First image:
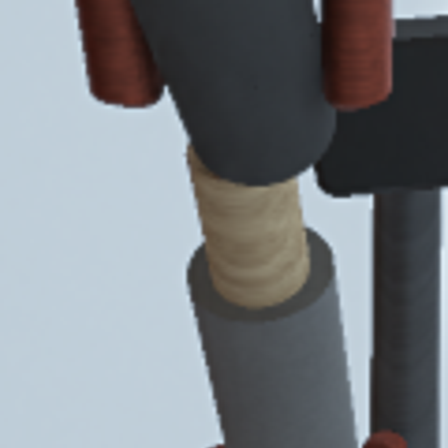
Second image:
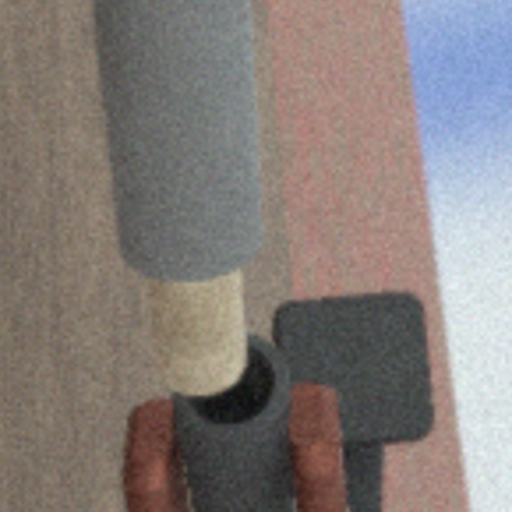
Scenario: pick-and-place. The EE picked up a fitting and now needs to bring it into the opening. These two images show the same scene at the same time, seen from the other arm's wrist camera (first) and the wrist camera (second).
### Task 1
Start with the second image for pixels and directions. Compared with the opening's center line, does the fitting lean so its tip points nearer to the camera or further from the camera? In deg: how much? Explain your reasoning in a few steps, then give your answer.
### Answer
Tip at x=201, y=364
30 mm back along its center line: x=180, y=113
If it were straight, that would be at x=178, y=203
The difference has a component of 99.4 px further from the camera
At about 9.83 px/mm, that's 99.4 / 9.83 = 10.1 mm
Its rear end leans asin(10.1 / 30) = 20° that way, so its tip points nearer to the camera
Answer: 20 degrees nearer
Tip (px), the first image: x=238, y=144
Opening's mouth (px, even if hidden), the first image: x=262, y=119
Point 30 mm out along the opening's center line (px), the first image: x=304, y=252
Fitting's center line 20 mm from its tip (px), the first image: x=265, y=298
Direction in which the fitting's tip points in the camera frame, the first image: [-0.03, -0.71, -0.70]
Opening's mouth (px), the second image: x=230, y=382
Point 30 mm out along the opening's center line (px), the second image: x=212, y=229
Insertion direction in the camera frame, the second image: [-0.04, 0.63, 0.77]
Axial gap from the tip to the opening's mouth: 4.3 mm
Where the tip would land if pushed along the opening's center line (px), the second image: x=204, y=383
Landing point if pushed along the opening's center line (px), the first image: x=230, y=122
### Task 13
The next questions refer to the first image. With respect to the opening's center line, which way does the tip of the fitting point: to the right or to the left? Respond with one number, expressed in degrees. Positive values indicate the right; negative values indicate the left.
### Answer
6
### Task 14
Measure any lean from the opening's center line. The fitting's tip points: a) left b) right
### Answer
b
